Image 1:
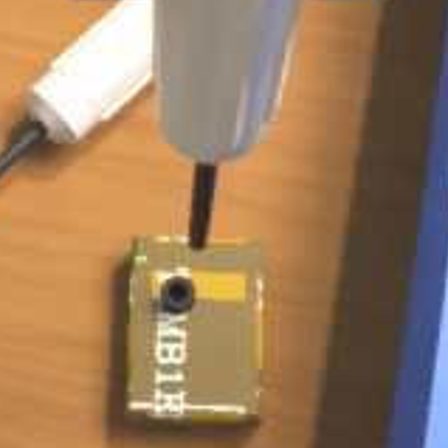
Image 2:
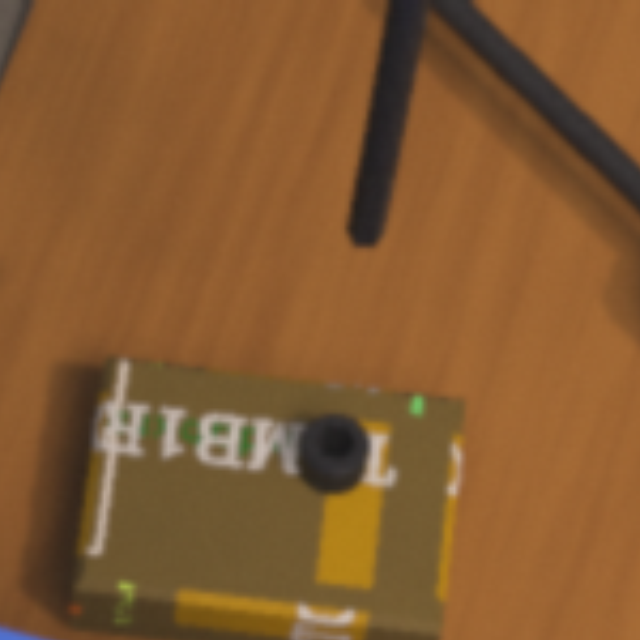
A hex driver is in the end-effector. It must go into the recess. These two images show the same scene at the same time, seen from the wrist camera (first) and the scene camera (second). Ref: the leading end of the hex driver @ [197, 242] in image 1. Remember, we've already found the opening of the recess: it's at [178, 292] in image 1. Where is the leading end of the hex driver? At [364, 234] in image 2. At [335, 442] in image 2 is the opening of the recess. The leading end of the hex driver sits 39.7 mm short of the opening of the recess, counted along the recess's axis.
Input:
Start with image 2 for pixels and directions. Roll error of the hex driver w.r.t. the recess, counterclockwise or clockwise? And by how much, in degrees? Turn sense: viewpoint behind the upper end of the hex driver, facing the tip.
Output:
Hard to tell from this view: probably between 11° clockwise and 21° counterclockwise. I'd look again from closer, or from another side.
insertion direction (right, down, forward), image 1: [0.00, 0.38, 0.92]
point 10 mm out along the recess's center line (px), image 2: [346, 388]
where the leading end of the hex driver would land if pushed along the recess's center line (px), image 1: [190, 298]
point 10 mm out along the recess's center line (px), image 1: [179, 279]
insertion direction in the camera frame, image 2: [0.00, 0.37, 0.93]

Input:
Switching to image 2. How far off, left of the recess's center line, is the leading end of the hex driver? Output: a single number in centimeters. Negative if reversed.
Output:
0.10

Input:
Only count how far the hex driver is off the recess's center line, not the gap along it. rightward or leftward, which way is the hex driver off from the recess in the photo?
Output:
leftward
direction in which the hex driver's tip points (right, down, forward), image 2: [0.00, 0.37, 0.93]
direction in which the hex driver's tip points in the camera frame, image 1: [0.00, 0.38, 0.92]

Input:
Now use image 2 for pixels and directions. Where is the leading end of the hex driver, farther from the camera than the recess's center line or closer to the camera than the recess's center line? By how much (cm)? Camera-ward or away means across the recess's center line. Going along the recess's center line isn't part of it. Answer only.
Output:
0.26 cm closer

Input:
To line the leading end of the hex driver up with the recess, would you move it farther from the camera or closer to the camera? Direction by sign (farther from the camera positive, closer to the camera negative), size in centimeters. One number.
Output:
0.26
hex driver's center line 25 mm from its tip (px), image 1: [202, 198]
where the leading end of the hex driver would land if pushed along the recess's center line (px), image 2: [321, 462]
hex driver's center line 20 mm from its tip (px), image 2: [390, 100]

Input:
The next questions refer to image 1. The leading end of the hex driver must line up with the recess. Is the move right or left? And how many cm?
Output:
0.25 cm left

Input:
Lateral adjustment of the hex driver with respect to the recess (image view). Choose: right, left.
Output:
Left
